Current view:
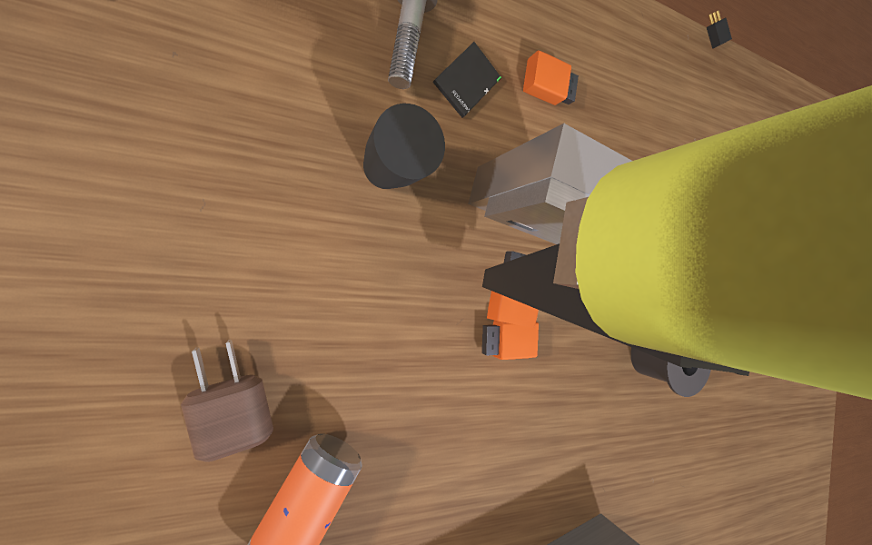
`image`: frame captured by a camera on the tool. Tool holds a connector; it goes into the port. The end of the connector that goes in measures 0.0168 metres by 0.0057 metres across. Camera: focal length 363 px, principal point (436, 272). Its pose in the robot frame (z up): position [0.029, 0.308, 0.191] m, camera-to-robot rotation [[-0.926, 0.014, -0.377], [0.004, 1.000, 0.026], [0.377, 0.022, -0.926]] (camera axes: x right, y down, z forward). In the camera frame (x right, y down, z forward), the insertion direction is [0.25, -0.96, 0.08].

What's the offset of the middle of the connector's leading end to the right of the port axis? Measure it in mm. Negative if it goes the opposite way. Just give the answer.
3.9
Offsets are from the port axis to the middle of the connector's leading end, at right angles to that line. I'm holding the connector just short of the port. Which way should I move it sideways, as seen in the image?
Left.
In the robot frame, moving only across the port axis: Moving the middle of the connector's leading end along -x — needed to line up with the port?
Yes
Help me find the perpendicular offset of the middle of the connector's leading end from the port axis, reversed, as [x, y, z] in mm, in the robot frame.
[-2.1, 0.6, -10.3]
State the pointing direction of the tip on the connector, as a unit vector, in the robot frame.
[-0.23, -0.97, -0.01]
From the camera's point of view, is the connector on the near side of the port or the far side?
The near side.
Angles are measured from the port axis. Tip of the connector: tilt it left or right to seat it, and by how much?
Right by 3°
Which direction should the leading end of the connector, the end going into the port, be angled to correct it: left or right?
right
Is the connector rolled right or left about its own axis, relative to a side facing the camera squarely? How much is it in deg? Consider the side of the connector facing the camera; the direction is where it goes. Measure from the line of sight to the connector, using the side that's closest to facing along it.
Right, 34°
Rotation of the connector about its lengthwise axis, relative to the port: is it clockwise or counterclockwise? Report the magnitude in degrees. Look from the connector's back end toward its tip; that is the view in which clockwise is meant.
Counterclockwise, 1°
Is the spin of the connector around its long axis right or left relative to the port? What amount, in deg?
Left, 1°
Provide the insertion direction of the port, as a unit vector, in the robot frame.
[-0.28, -0.96, 0.00]
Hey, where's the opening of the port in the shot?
(522, 226)
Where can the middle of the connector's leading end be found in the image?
(523, 255)
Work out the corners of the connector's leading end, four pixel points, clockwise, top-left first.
(505, 251), (512, 250), (540, 258), (533, 259)
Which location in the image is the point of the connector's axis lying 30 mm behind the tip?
(511, 315)
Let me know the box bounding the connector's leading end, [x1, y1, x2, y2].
[505, 250, 540, 259]
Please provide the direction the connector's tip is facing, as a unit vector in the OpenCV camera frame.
[0.20, -0.98, 0.07]
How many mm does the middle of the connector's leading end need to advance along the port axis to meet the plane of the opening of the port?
16.7 mm
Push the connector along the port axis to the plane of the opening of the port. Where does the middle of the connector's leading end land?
(531, 222)
